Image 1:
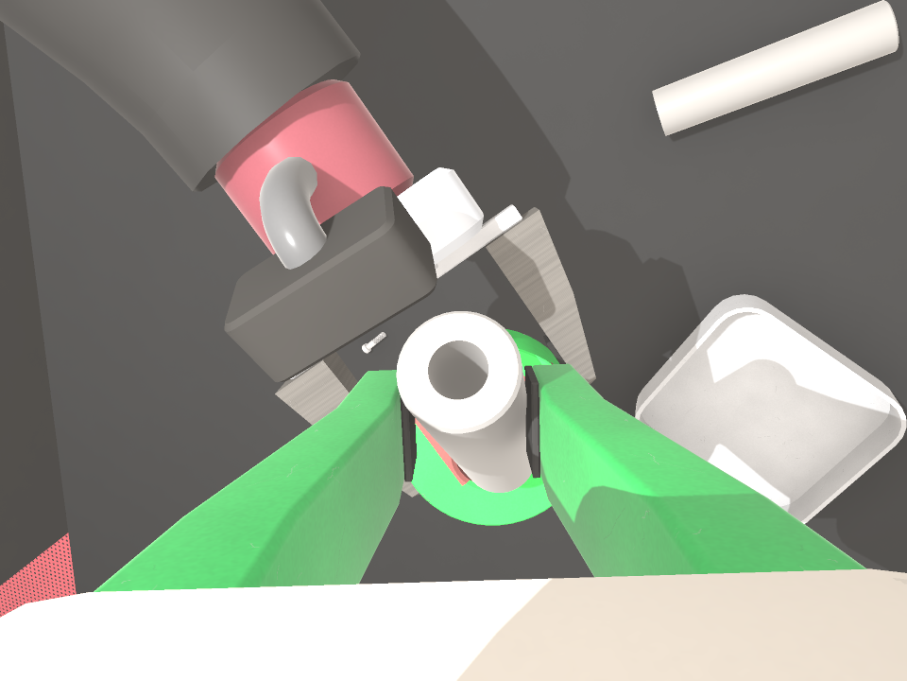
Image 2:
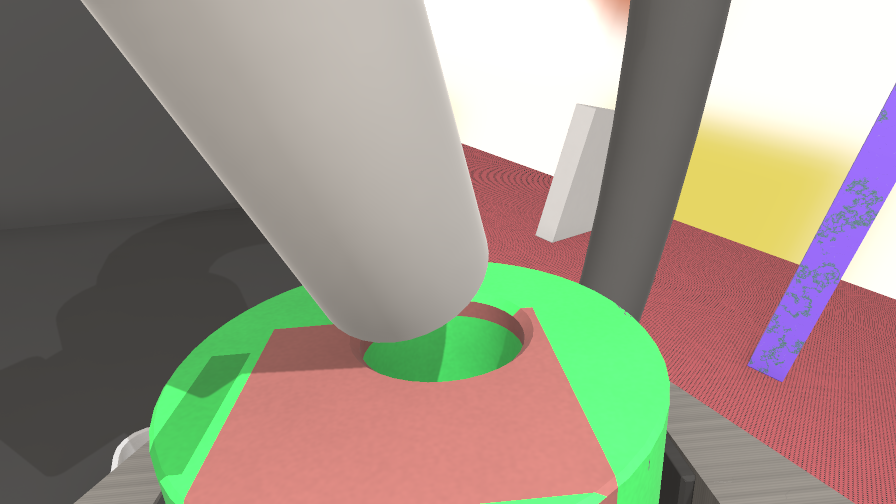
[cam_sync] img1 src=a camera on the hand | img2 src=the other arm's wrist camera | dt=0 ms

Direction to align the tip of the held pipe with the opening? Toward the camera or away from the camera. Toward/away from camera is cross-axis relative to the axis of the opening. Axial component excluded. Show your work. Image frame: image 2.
Image 2: tip at (401, 264), opening at (441, 328)
Image 1: tip at (499, 456), opening at (489, 454)
Let g be the gap along the axis, d the offset away from image 2's camera, and s the offset to the right in image 2
s ≈ -4.9 mm
In image 2 it looks 9.3 mm out along the axis: 0.88 g + 0.48 d + 0.02 s = 9.3
In image 1 it looks 0.7 mm out along the axis: 0.38 g + 0.78 d + 0.49 s = 0.7
Solving: g = 11.6 mm, d = -1.7 mm
=> away
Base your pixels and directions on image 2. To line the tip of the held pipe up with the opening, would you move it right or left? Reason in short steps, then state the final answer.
Tip at (401, 264), opening at (441, 328)
Gap along the axis ≈ 11.6 mm
Pushed straight in, it lands at (409, 337)
Its miss has a component of 32.8 px left
Scale that way ≈ 6.72 px/mm
Offset = 32.8 / 6.72 = 4.9 mm
=> right
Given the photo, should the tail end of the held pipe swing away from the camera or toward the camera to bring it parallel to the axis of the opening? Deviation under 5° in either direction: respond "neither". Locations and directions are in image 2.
away
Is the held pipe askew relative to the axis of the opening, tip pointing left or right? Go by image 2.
right
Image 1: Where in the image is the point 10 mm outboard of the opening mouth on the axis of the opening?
(490, 465)
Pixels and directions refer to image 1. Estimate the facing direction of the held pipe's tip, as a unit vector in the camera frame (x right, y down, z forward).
[0.13, 0.30, 0.94]
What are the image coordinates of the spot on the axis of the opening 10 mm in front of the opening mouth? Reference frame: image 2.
(436, 267)
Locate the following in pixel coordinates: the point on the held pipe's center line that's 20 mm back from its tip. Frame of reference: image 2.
(347, 154)
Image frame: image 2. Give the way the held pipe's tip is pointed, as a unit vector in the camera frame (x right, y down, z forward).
[0.23, 0.61, 0.76]
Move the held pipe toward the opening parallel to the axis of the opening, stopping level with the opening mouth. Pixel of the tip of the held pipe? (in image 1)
(497, 443)
